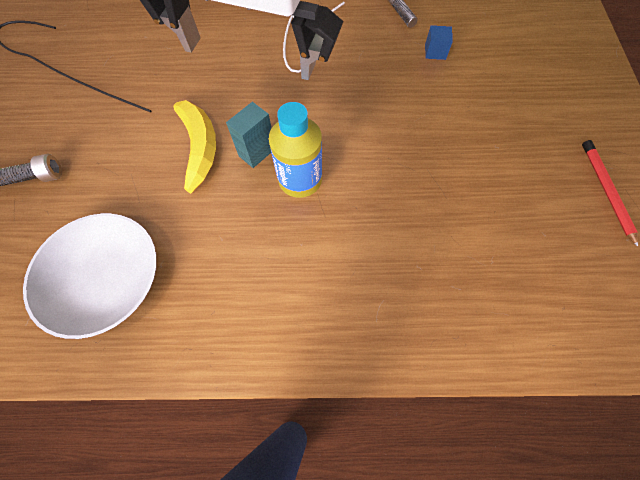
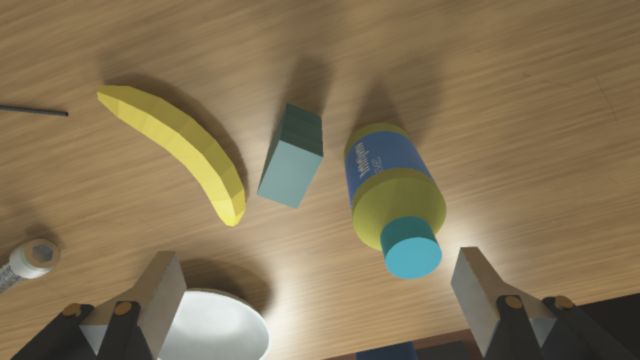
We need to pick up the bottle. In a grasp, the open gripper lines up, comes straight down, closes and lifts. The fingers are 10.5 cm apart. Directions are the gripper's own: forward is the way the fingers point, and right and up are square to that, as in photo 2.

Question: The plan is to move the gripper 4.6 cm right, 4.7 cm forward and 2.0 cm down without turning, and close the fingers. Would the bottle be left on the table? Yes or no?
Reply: No
